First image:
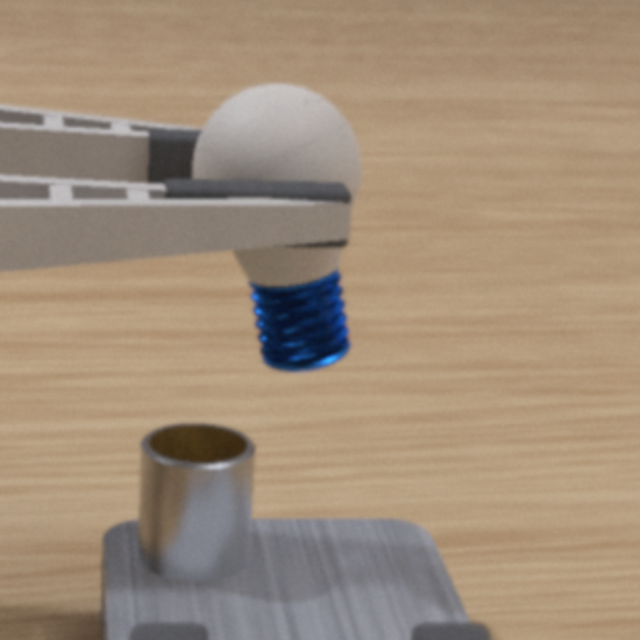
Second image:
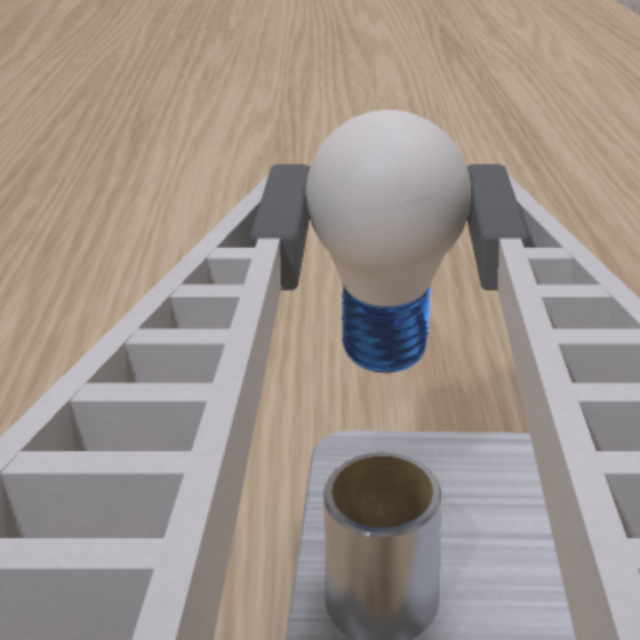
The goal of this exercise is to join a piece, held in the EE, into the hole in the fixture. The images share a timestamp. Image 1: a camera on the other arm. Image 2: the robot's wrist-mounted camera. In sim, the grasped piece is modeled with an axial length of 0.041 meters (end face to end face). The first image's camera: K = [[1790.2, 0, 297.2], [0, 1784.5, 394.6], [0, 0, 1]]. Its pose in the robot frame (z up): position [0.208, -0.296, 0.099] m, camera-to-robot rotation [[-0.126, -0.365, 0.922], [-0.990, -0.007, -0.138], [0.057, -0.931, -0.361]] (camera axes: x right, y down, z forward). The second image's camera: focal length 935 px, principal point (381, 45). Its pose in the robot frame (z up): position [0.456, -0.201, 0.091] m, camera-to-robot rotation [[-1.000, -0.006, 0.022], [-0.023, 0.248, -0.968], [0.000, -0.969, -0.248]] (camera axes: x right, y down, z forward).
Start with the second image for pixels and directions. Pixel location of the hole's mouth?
(382, 490)

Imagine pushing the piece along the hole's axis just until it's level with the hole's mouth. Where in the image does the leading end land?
(384, 422)

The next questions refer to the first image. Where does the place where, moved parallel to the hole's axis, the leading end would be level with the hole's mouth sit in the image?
(301, 443)

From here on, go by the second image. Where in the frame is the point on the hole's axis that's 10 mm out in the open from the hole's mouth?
(382, 431)

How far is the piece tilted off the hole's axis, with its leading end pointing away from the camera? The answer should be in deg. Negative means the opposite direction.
11.9

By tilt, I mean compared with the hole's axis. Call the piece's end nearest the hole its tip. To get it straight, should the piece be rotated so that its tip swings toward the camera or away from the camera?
Toward the camera

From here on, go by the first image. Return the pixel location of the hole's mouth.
(198, 443)

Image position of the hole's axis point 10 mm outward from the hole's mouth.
(200, 382)

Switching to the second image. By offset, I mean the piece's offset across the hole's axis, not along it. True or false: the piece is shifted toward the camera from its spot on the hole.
False

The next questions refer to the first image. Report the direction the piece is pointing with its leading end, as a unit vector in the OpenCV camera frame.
[0.15, 0.90, 0.40]

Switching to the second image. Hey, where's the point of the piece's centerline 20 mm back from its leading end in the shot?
(387, 243)

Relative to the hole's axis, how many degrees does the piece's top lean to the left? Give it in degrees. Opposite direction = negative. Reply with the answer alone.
-1.0

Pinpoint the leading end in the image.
(384, 343)

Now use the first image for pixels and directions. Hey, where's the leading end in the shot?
(306, 354)
